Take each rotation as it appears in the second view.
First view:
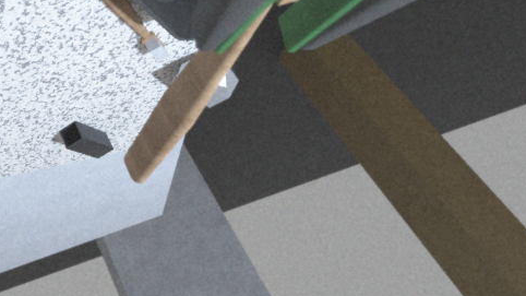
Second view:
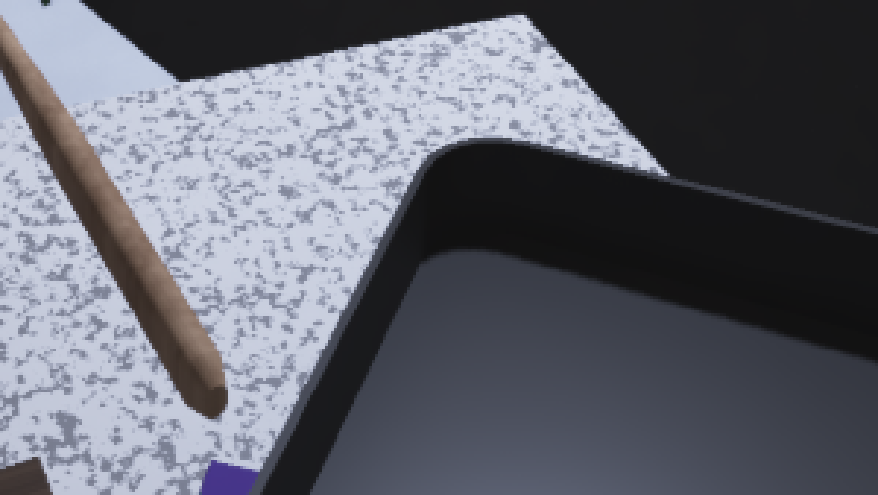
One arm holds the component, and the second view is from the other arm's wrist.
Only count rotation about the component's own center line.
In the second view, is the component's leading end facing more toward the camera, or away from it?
Toward

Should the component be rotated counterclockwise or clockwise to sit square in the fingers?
Counterclockwise
